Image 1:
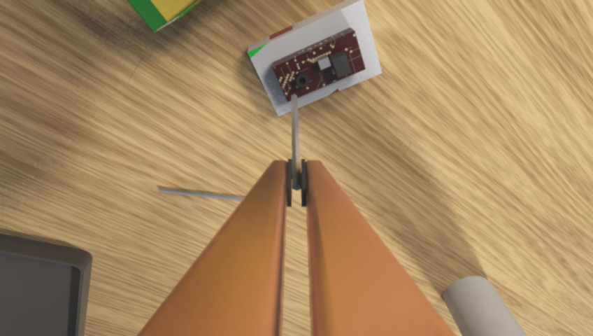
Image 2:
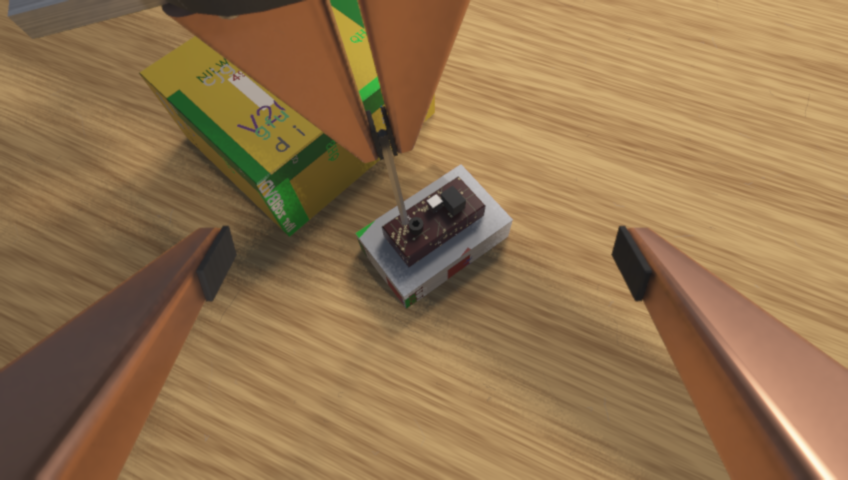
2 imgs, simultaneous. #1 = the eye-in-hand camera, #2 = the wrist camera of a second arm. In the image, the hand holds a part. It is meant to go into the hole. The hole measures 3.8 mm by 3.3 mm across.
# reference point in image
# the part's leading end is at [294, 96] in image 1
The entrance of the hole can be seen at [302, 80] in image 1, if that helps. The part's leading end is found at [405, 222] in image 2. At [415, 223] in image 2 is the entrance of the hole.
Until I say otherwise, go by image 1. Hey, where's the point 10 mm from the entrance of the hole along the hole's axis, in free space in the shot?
[304, 87]
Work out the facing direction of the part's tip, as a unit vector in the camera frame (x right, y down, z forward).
[-0.02, -0.60, 0.80]
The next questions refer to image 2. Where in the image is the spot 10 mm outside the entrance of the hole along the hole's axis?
[414, 212]
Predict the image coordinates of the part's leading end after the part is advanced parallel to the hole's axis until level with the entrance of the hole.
[407, 234]
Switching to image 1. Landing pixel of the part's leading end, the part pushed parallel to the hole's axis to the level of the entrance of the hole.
[292, 88]
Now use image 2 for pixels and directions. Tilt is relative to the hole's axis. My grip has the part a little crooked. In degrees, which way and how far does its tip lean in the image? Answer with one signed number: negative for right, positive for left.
-2.5°
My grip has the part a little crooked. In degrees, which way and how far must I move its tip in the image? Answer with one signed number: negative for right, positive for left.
2.5°
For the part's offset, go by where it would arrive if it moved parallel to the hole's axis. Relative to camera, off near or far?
Near
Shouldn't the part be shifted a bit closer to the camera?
No
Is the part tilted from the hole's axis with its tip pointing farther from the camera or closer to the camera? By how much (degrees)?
4.4° farther
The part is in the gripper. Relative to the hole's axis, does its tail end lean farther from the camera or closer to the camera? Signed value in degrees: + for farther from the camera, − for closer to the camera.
-4.4
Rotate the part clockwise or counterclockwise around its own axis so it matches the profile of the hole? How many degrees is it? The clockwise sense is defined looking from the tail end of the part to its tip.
Unclear from this view: probably between 14.0° counterclockwise and 50.0° counterclockwise. A closer look or another angle would help.
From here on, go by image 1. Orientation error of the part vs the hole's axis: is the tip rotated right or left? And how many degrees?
3.8° right
